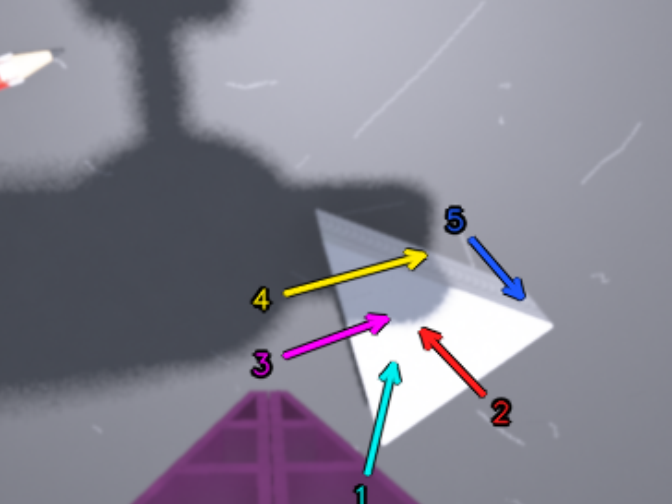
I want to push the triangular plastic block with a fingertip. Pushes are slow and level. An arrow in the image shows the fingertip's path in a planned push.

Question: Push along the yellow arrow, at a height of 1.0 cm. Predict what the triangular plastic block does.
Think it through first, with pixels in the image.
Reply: The push goes from (286, 293) to (423, 255).
In the image, it goes mostly right.
The center of mass is at (411, 320). Projected to the push's height, it's at (407, 312).
The push's line passes above the center of mass.
Pushing right, above the center of mass, turns it clockwise.
Answer: It slides, and turns clockwise by about 55° (seen from above).
